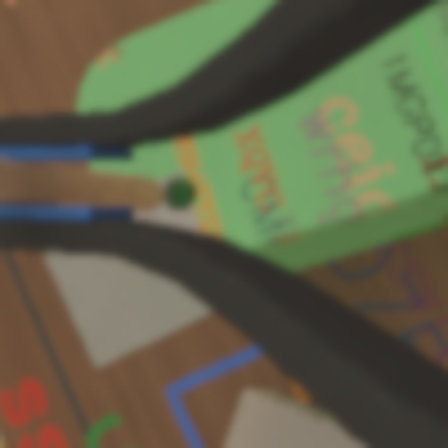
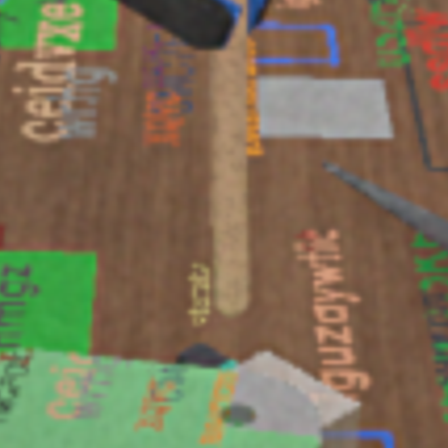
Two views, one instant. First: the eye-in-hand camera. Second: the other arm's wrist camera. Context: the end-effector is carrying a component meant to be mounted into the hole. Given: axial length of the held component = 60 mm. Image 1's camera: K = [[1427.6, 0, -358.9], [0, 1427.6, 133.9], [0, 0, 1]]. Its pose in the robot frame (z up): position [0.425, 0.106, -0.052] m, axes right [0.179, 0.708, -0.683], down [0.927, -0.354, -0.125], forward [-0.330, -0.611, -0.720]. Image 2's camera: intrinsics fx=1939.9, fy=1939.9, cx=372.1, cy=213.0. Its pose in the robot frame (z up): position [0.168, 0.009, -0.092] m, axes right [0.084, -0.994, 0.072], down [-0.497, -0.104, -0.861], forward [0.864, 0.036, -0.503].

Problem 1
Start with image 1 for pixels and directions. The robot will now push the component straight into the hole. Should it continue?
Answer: Not yet. Tilt the component's tail end 2° toward the top of the picture and 6° further from the camera, pivoting on its tip. Move the component 1 mm toward the top of the picture and 3 mm further from the camera. Then push it straight in.
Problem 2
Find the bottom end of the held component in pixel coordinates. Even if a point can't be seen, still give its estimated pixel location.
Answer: [151, 194]
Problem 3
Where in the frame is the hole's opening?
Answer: [179, 193]
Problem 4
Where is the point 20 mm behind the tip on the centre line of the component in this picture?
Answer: [94, 189]
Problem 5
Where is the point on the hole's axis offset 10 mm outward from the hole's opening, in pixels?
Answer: [149, 186]
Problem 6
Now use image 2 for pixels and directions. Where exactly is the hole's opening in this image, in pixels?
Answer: [238, 415]
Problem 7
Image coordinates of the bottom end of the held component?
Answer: [231, 313]
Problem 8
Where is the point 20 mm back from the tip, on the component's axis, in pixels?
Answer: [229, 176]
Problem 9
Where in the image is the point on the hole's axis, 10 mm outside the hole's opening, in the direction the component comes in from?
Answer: [240, 354]
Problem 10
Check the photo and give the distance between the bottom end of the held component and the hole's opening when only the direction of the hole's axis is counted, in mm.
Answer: 15 mm
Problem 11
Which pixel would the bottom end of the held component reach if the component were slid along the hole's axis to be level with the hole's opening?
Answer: [227, 403]
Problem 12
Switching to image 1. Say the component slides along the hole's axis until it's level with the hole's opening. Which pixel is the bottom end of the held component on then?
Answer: [196, 204]
